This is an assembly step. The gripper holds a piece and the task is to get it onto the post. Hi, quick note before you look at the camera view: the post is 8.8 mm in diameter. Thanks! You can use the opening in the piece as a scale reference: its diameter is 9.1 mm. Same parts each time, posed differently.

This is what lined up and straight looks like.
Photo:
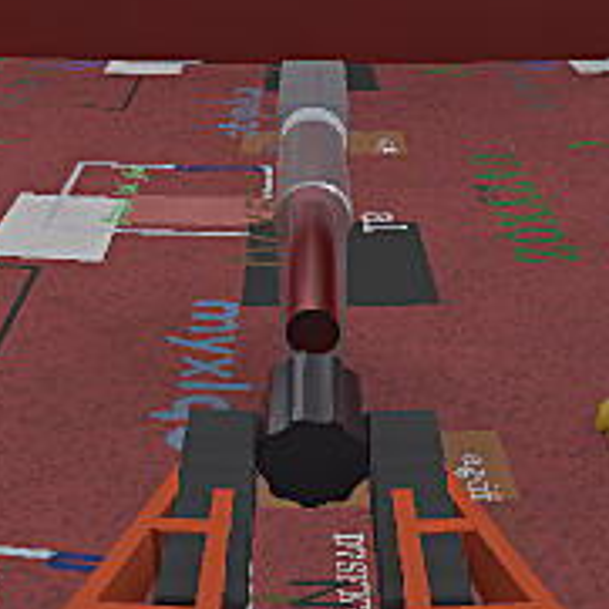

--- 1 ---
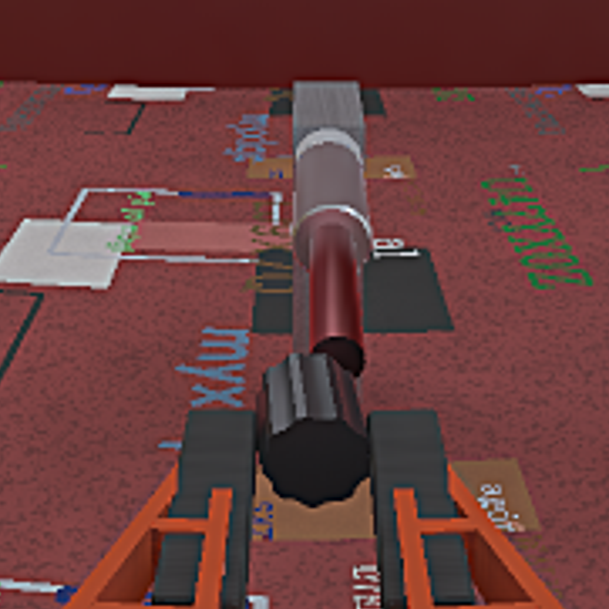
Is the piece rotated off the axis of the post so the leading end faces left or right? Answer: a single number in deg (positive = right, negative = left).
-4
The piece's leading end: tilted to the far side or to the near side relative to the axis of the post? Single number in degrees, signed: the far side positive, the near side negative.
0

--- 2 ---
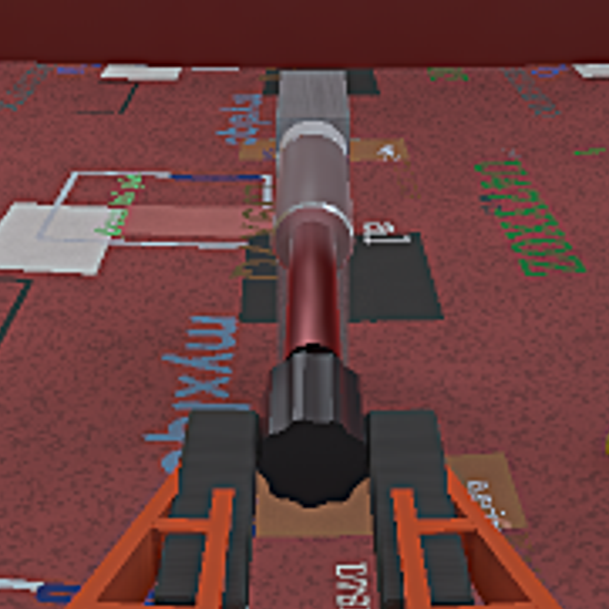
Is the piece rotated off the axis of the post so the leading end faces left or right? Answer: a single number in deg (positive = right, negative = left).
0
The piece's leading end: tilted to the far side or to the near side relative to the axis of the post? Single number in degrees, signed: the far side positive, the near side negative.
0

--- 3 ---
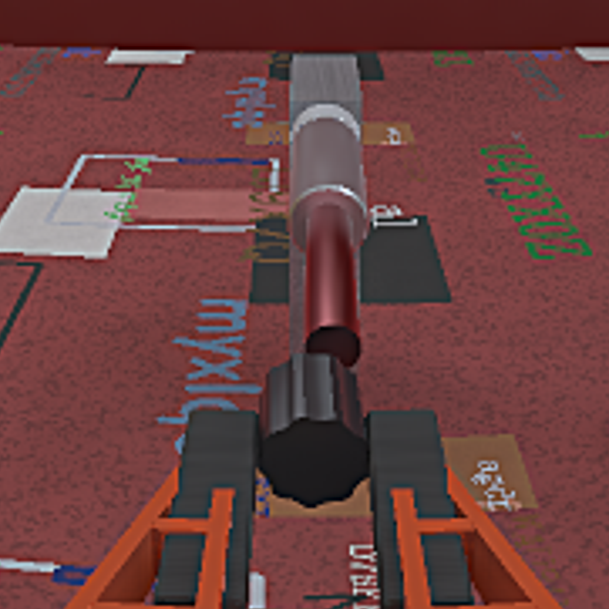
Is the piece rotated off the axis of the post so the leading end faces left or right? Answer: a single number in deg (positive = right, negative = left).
-1
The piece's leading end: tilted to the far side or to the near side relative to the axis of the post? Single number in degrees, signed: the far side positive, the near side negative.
2

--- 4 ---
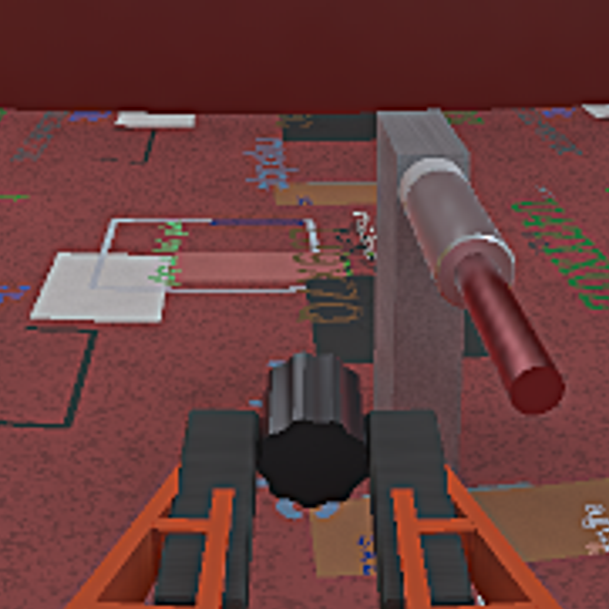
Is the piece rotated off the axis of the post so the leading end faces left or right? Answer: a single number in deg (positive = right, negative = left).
3
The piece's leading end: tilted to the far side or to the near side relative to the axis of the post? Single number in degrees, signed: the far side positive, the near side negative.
-2
